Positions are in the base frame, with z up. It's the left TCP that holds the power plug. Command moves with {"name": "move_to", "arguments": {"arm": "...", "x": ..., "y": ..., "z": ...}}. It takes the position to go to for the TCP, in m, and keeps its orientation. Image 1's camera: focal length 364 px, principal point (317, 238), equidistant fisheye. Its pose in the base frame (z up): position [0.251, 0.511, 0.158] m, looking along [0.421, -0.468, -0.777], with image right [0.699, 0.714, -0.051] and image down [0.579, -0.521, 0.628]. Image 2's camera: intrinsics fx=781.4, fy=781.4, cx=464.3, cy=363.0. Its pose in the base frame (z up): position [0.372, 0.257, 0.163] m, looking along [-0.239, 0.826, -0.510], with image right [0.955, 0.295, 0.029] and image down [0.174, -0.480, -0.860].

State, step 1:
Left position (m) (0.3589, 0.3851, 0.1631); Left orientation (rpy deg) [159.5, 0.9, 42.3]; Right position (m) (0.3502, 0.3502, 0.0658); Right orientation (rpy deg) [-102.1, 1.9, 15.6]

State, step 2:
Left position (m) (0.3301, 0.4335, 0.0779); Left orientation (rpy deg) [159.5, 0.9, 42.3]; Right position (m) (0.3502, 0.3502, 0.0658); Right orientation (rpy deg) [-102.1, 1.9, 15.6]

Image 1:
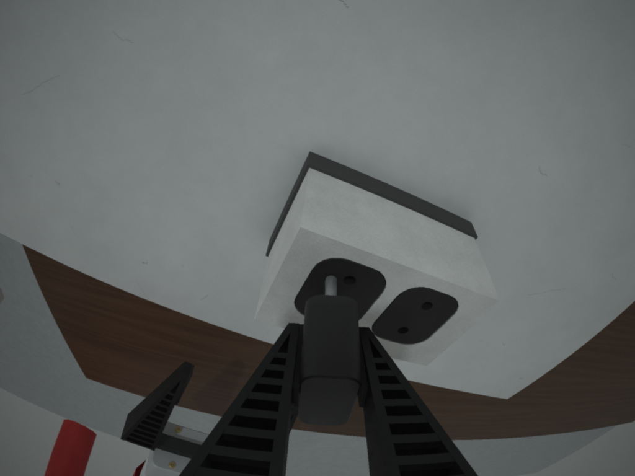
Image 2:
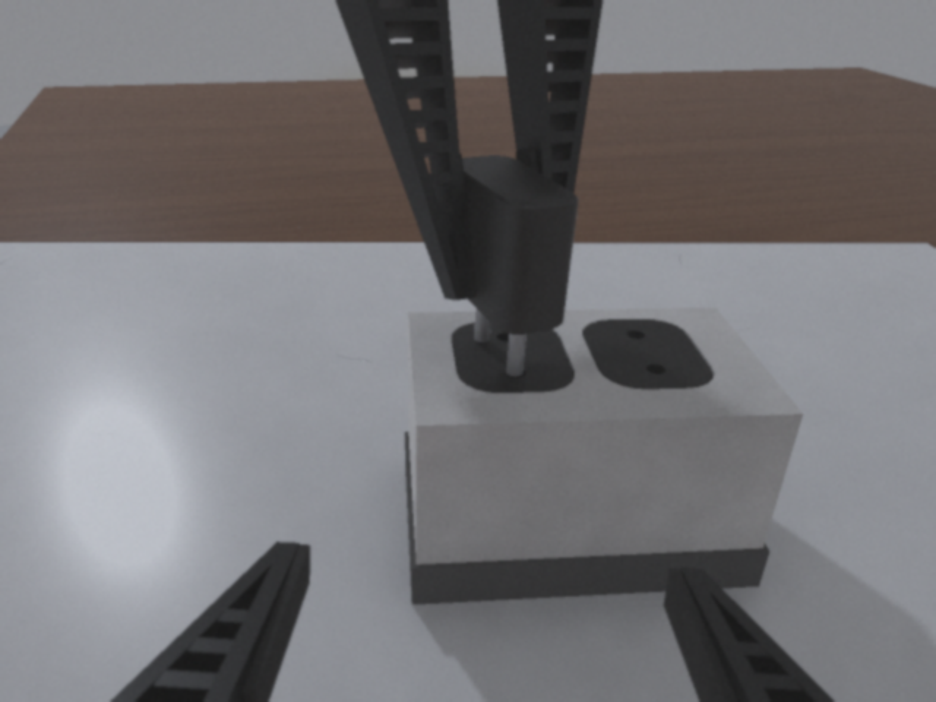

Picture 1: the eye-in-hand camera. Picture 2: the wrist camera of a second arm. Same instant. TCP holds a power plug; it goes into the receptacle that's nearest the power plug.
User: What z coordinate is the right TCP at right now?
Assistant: 0.0658
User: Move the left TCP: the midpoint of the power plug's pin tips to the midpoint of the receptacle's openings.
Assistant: {"name": "move_to", "arguments": {"arm": "left", "x": 0.3331, "y": 0.4361, "z": 0.0777}}
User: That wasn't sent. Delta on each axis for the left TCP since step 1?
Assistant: (-0.0288, 0.0484, -0.0852)
